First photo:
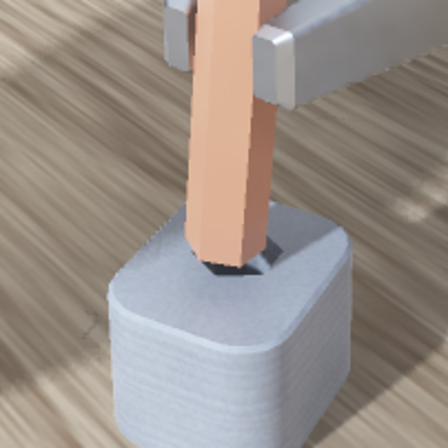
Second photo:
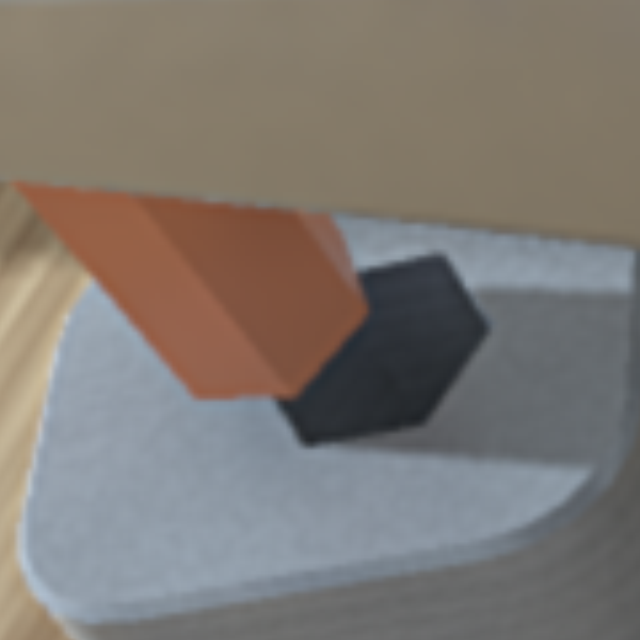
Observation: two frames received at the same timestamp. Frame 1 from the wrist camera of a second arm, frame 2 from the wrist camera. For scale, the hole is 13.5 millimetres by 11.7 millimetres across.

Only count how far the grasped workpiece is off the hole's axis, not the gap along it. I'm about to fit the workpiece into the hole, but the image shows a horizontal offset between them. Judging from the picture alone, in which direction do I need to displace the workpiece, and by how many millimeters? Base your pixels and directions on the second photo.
Right, 3.6 mm.

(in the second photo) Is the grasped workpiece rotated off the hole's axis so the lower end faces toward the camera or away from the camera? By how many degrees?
away, 4°

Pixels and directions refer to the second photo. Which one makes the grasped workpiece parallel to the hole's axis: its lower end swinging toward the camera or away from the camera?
toward

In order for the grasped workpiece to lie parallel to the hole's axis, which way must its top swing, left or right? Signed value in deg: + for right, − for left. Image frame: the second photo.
+2

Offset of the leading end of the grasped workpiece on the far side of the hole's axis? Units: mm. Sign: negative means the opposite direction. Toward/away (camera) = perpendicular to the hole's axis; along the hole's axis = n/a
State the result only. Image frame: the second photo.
+2.0

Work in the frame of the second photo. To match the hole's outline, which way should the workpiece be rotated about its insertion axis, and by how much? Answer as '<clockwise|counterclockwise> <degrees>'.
counterclockwise 11

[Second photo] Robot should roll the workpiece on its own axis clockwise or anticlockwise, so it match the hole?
anticlockwise
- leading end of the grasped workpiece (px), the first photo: (224, 242)
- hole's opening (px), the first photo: (237, 251)
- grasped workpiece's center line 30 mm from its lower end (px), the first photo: (237, 61)
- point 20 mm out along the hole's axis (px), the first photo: (235, 133)
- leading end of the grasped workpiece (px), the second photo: (269, 315)
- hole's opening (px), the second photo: (374, 348)
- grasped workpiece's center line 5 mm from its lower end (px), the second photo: (226, 260)
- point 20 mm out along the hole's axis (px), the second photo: (203, 91)
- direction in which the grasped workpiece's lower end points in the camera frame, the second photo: [0.50, 0.46, 0.74]
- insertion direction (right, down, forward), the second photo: [0.48, 0.53, 0.70]
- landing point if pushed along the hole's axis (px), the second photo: (303, 365)
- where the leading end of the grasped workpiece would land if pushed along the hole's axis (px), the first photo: (225, 266)
